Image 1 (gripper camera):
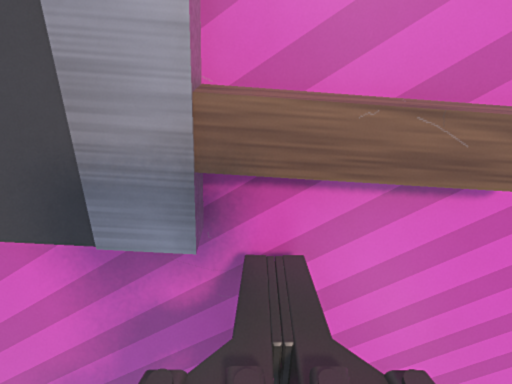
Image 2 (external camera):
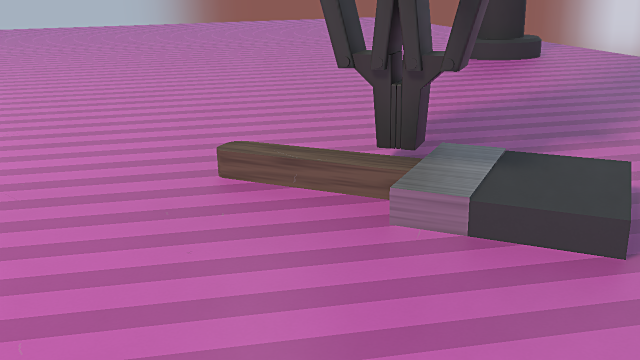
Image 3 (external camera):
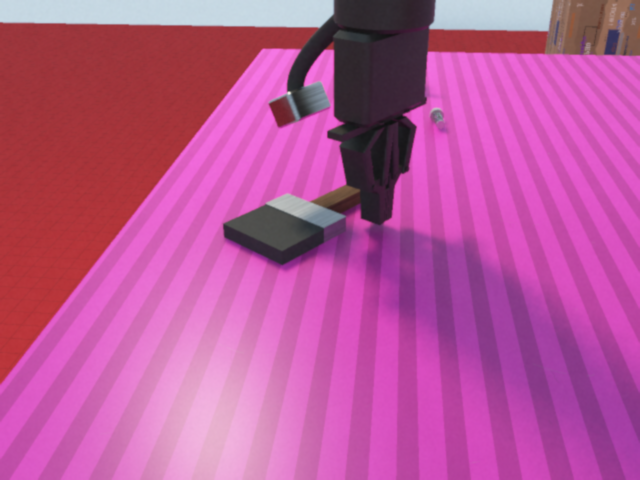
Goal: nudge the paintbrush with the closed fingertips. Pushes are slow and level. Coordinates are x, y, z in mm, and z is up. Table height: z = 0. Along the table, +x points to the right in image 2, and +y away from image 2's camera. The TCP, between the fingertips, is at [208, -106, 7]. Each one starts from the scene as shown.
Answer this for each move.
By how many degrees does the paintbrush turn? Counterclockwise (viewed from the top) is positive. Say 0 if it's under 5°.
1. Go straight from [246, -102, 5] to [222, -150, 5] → 0
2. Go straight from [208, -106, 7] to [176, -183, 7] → 41
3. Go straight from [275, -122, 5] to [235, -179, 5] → -25
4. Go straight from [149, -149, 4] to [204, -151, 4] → -19
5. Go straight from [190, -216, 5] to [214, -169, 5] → 0
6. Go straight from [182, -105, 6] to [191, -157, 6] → 21
